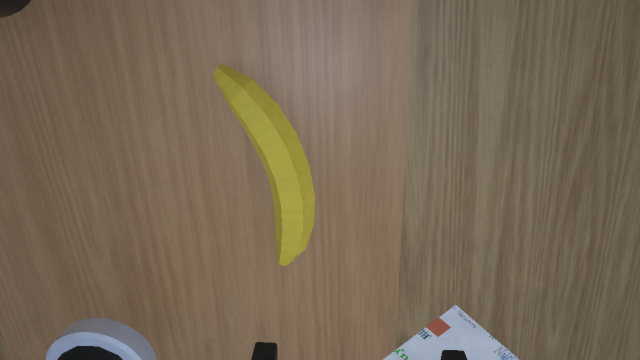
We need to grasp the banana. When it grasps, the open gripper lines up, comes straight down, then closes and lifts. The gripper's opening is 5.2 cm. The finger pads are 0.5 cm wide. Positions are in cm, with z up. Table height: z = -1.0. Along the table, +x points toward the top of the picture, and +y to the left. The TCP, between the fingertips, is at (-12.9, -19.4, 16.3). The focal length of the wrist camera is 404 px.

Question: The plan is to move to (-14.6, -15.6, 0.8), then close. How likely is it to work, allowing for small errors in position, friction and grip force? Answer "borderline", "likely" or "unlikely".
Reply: borderline

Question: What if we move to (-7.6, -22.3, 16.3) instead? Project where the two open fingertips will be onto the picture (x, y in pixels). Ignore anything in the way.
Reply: (379, 205) and (573, 211)

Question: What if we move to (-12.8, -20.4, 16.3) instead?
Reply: (310, 351) and (474, 358)
